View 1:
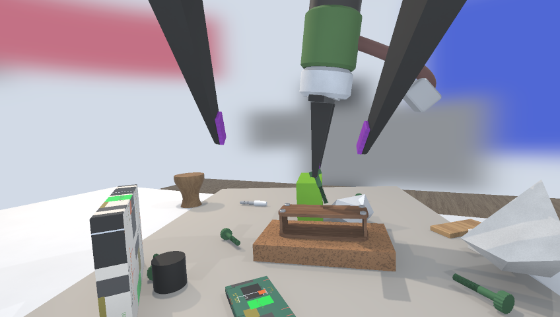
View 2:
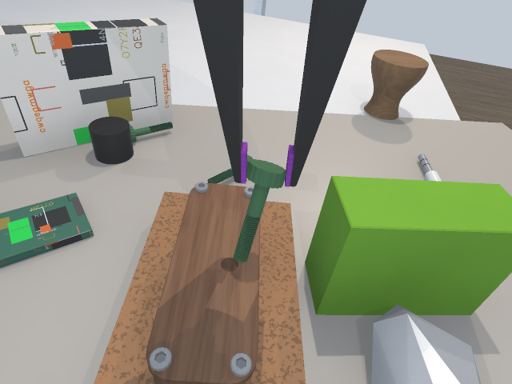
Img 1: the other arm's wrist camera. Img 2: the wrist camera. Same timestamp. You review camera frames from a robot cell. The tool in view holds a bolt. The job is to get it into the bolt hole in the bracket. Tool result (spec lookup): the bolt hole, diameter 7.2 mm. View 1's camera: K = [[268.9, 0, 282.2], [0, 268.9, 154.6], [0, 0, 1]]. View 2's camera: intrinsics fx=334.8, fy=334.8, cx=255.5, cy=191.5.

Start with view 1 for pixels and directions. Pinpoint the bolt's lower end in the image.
[326, 203]

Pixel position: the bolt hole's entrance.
[325, 207]

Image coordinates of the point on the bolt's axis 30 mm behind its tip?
[317, 178]

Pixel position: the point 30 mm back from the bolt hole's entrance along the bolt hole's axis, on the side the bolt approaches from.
[325, 182]

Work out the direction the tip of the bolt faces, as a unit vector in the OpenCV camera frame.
[0.32, 0.93, -0.16]

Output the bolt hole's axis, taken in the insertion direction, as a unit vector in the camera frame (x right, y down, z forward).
[0.04, 1.00, 0.09]

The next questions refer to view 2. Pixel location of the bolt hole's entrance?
[229, 264]

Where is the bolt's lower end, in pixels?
[240, 258]

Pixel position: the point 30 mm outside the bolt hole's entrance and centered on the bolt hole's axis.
[234, 211]

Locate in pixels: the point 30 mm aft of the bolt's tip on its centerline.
[260, 191]

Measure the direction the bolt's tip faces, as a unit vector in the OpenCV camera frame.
[-0.27, 0.91, 0.33]

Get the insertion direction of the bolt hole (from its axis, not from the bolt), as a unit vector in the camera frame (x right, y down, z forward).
[-0.10, 0.77, 0.63]

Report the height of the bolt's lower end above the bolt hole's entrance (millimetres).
4.4 mm

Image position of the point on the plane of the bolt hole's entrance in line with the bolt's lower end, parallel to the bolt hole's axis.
[239, 265]

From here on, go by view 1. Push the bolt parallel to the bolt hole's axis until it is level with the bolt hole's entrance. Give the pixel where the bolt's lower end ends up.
[326, 206]

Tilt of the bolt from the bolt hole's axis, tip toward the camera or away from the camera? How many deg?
toward, 12°

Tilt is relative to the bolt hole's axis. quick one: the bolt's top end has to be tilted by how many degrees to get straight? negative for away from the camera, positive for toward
+12°

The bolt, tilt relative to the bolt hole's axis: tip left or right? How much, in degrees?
right, 19°

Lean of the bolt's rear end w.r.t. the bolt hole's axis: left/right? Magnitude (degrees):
left, 19°

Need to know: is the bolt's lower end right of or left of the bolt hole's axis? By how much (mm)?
right, 0.4 mm

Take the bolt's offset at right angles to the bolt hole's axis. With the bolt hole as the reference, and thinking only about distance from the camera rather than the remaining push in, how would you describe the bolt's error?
Further from the camera than the target
